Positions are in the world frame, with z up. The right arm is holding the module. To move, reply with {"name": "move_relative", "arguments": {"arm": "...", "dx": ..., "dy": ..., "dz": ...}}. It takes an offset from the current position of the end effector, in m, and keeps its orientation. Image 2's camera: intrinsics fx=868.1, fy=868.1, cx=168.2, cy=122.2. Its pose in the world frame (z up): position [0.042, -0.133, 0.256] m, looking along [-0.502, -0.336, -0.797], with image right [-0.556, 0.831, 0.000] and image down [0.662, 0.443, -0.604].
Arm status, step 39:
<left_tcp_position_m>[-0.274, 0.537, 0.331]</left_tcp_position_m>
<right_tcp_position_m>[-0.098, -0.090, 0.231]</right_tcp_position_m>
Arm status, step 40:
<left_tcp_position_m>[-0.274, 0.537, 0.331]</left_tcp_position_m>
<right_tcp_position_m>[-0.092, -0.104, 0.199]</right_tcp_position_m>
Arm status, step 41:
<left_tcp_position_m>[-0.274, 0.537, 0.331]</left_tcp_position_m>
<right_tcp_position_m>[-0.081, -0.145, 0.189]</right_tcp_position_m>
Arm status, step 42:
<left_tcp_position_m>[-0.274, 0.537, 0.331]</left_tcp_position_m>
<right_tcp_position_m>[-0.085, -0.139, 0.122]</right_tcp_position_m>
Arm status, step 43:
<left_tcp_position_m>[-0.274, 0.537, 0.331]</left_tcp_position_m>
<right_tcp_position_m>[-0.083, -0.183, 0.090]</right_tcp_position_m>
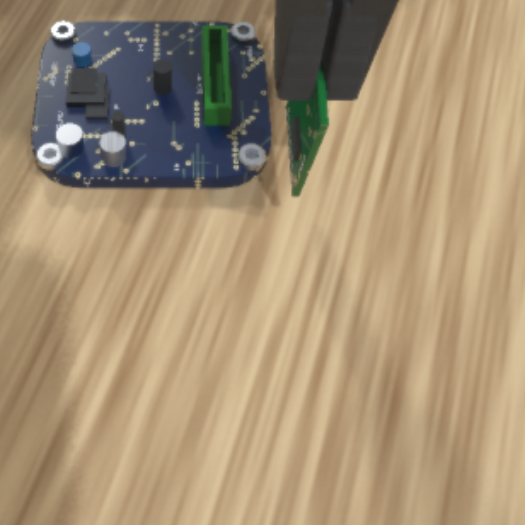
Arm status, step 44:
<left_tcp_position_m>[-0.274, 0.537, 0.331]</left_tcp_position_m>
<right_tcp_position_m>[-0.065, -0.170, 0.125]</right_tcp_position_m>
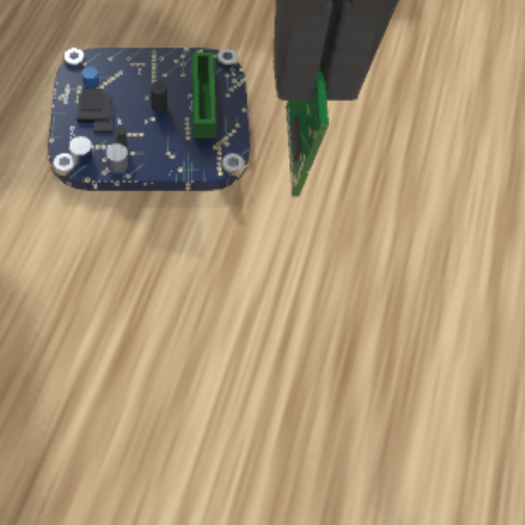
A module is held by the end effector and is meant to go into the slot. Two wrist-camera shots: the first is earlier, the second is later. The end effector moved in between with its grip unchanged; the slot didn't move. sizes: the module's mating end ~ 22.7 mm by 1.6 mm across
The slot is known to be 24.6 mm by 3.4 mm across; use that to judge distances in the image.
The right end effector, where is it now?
[-0.065, -0.170, 0.125]
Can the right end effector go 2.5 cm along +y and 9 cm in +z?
{"name": "move_relative", "arguments": {"arm": "right", "dx": 0.000, "dy": 0.025, "dz": 0.090}}
